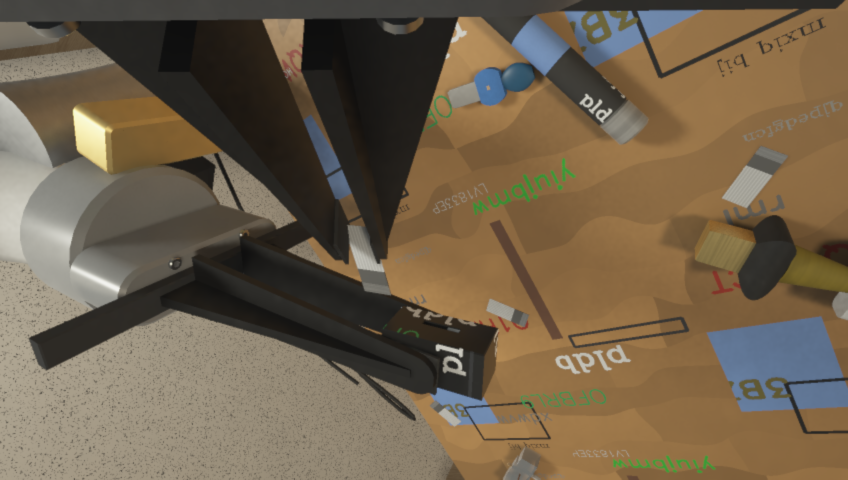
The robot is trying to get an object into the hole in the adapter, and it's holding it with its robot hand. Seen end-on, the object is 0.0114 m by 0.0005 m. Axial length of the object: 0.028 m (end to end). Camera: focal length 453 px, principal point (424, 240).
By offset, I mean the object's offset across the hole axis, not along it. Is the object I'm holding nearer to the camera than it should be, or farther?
It's farther than it should be.

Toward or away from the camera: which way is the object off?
Away from the camera

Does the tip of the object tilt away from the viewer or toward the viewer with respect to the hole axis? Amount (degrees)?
away, 6.3°

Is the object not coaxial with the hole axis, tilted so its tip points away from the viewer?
yes

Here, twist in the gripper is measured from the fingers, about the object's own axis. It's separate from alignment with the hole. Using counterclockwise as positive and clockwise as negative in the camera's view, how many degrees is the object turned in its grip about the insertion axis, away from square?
-28.8°

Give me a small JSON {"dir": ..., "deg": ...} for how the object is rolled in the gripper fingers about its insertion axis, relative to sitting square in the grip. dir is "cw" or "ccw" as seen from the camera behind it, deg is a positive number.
{"dir": "cw", "deg": 28.8}

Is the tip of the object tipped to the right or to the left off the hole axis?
right

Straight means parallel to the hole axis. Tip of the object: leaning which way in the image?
Right
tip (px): (378, 292)
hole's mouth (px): (441, 326)
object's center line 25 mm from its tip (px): (359, 233)
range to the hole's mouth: 15.1 cm
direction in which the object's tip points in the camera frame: [0.20, 0.85, 0.49]
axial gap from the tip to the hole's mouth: 0.26 cm
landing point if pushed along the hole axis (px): (378, 299)
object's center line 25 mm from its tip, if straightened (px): (375, 228)
